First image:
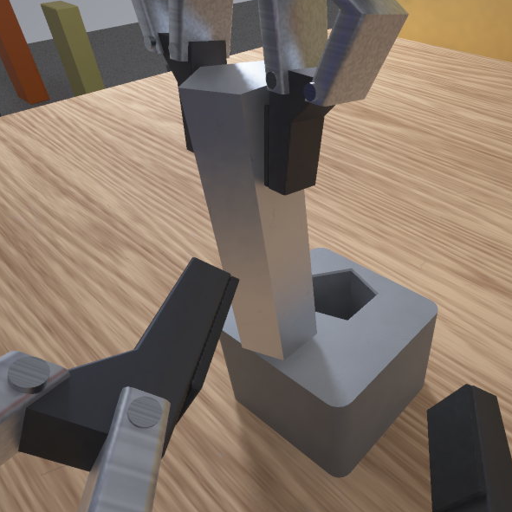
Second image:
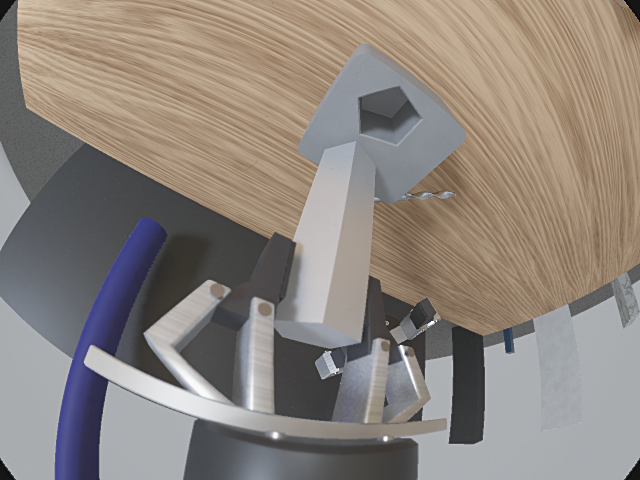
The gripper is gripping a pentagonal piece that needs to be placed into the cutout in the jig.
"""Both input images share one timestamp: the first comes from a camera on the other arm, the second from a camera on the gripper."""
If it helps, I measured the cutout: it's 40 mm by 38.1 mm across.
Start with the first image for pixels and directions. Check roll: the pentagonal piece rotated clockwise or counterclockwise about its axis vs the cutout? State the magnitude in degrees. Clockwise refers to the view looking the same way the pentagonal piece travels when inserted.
1° clockwise

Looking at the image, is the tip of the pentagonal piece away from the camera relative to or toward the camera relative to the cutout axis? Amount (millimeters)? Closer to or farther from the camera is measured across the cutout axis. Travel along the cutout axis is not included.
29.3 mm toward

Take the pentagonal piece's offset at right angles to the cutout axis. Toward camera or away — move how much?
29.3 mm away from the camera.

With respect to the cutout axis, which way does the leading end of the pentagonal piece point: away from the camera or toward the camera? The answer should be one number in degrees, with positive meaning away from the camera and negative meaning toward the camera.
-1
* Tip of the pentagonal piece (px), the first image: (278, 332)
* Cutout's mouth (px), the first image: (337, 292)
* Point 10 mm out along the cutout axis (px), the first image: (337, 278)
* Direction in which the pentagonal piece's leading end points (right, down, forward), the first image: [0.03, 0.75, 0.66]
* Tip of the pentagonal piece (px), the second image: (348, 163)
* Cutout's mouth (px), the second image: (387, 117)
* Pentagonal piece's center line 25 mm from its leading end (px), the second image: (343, 185)
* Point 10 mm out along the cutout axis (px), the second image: (389, 123)
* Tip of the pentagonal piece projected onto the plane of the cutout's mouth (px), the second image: (348, 161)
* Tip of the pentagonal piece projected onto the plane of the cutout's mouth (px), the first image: (279, 336)

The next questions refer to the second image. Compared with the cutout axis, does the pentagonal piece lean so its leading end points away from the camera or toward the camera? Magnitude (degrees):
1° away

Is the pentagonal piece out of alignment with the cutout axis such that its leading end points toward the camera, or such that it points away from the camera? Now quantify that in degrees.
1° away

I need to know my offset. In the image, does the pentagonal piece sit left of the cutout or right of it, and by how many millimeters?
Left of it, 25.1 mm

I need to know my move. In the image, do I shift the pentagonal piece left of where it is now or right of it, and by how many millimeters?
Right of it, 25.1 mm
